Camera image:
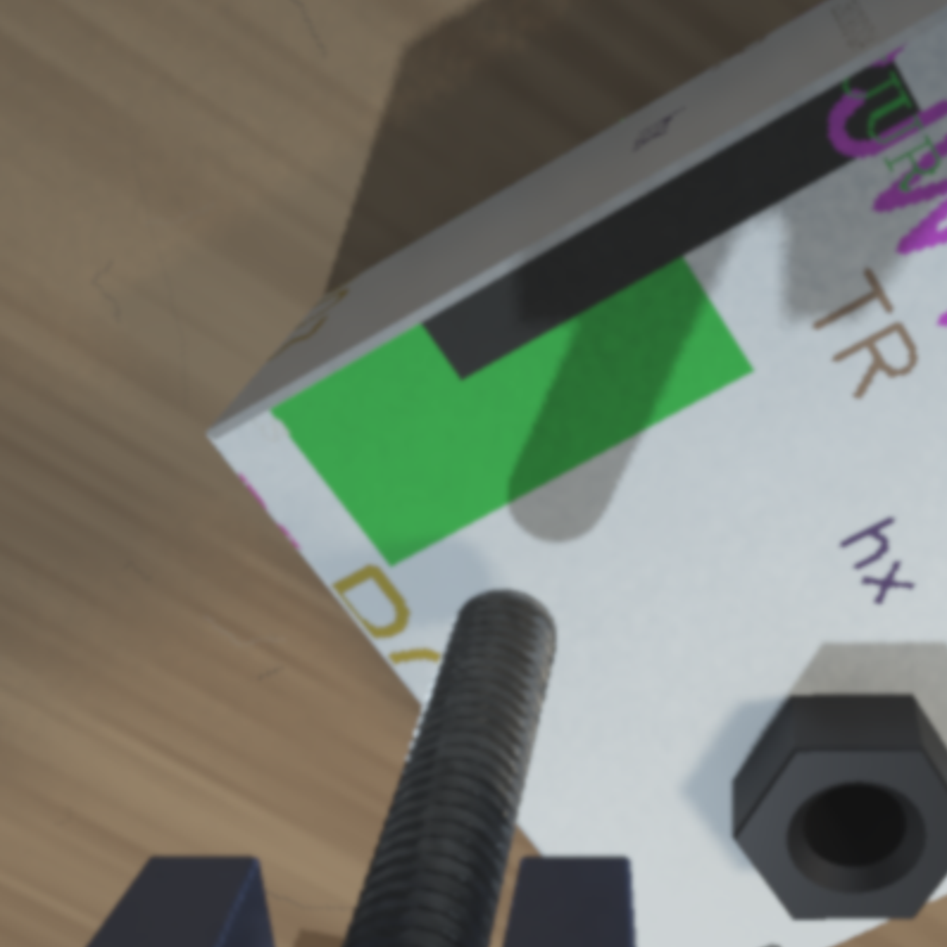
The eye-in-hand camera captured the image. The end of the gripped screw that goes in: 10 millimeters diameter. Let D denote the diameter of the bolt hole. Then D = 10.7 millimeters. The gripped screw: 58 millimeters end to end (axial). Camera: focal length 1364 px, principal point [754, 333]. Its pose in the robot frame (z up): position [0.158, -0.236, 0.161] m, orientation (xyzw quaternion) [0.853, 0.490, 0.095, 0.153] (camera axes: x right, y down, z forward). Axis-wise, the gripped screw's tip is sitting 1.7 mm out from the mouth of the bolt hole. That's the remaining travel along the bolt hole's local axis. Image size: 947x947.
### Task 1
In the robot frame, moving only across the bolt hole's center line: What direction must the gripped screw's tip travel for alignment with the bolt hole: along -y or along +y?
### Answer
+y

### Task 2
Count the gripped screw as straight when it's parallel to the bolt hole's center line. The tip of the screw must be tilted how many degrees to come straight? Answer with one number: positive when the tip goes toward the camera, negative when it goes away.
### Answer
-2°

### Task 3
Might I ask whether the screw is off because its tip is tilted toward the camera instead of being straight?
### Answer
Yes

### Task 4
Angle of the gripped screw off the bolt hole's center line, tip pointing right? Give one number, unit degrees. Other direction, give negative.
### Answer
1

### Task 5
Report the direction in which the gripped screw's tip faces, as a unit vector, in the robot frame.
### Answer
[-0.03, 0.03, -1.00]

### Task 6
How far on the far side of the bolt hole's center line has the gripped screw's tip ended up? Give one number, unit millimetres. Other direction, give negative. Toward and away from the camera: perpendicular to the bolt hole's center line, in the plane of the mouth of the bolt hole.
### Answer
-23.9

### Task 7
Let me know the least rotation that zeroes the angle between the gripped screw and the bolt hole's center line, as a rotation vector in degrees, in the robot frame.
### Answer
[-2, -2, 0]

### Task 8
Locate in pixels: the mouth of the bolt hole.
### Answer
[856, 838]

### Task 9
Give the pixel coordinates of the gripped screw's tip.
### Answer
[506, 630]

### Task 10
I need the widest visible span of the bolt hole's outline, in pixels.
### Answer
105

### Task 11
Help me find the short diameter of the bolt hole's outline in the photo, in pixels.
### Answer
84

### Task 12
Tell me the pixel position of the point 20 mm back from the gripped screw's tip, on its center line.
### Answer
[464, 778]

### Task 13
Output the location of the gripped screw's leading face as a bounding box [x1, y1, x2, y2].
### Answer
[454, 587, 557, 672]

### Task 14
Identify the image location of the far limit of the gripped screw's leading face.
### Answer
[506, 672]

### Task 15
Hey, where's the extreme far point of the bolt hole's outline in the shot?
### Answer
[851, 879]

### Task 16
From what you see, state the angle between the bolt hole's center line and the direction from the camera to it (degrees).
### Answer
41

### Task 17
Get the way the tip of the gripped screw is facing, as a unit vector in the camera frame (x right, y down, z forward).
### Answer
[0.00, -0.39, 0.92]

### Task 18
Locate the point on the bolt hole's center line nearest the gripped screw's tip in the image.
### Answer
[857, 849]

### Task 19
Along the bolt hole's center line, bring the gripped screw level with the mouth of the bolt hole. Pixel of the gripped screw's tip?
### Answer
[508, 620]

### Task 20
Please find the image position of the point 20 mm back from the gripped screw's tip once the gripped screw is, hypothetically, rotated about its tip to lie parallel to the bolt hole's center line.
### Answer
[466, 771]
